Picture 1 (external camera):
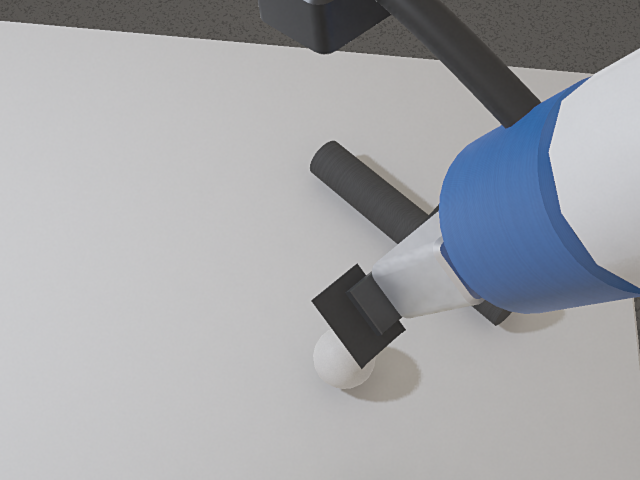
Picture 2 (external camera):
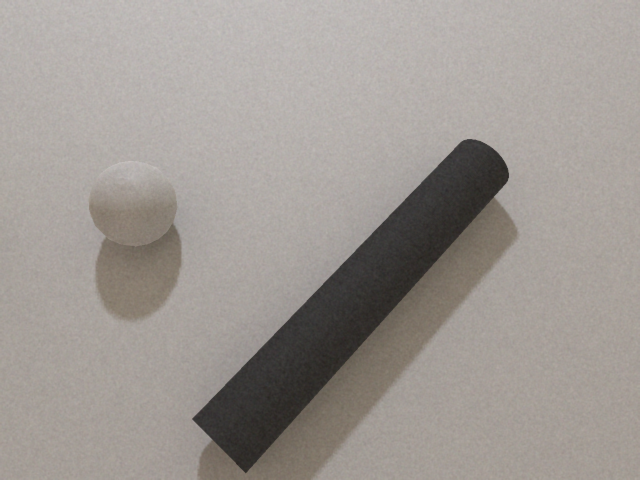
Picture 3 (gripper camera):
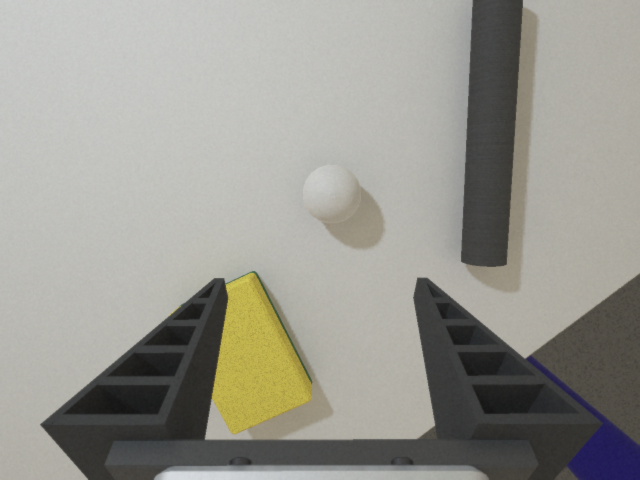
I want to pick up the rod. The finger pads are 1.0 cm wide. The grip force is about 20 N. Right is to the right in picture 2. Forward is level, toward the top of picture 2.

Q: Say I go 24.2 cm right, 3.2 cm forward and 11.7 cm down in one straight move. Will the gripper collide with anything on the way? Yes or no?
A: No
